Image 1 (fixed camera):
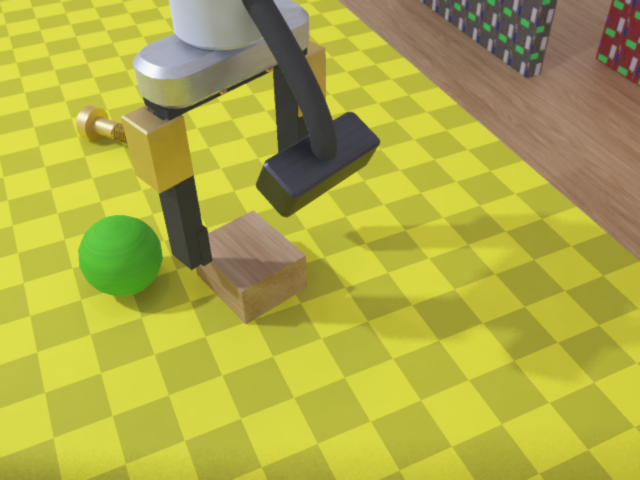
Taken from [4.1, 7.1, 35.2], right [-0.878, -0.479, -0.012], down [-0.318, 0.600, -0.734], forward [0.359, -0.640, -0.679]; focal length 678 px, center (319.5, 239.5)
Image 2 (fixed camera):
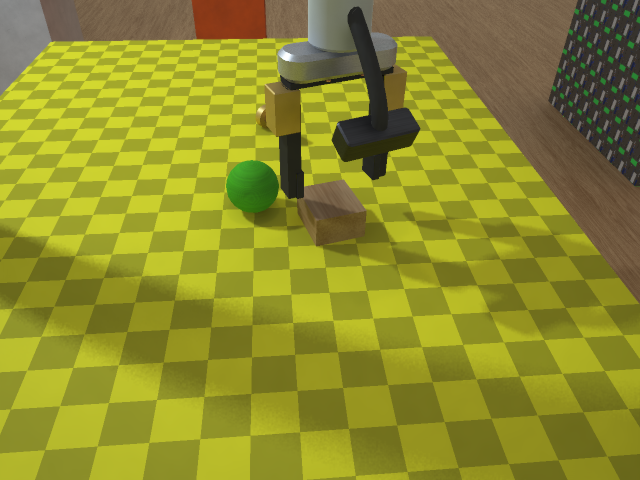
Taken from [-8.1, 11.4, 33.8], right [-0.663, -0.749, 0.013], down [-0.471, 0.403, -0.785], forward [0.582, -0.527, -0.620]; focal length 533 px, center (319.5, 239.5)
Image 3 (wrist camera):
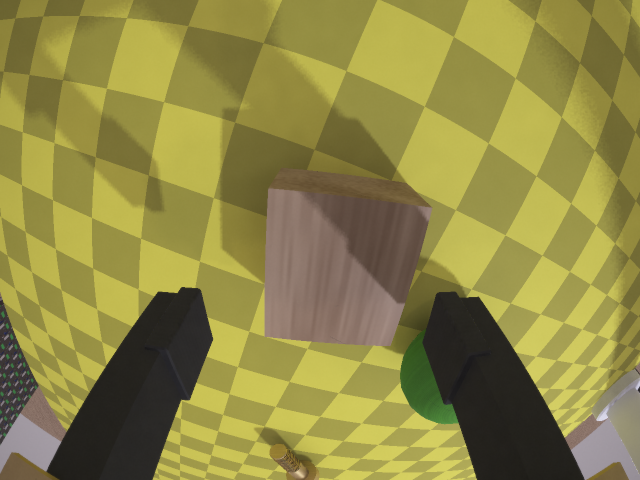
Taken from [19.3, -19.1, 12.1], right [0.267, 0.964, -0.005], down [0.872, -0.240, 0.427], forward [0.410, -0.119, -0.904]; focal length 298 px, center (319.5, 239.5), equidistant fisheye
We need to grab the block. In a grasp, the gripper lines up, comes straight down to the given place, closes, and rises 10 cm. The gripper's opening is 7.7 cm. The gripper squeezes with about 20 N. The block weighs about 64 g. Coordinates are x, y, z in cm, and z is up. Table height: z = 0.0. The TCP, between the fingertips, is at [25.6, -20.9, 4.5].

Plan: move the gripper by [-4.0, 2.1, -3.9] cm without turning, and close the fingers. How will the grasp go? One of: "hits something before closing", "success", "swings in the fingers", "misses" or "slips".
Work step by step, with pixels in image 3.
Open fingertips: [246, 164] and [436, 170]
Their height above the table: 0.6 cm
Way in: clear.
The fingers overlap it by 2.6 cm from their tips.
Width at the pads: 5.3 cm
Once gripped, the pads press on it head-on.
Weight: about 64 g
Center of mass: [337, 259], 3.0 cm horizontally from the middle of where it's gripped
The pads can hold that.
Answer: success

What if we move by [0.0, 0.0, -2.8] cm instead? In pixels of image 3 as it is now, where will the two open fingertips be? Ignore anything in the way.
[228, 274] and [409, 277]

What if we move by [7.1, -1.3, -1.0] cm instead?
[257, 406] and [404, 406]

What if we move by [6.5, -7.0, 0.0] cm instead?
[163, 416] and [297, 434]

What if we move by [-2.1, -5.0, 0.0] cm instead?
[89, 289] and [269, 306]

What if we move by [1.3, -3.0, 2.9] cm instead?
[136, 404] and [360, 428]

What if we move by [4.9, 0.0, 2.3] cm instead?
[253, 441] and [444, 435]

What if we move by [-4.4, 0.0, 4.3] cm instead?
[48, 274] and [491, 291]
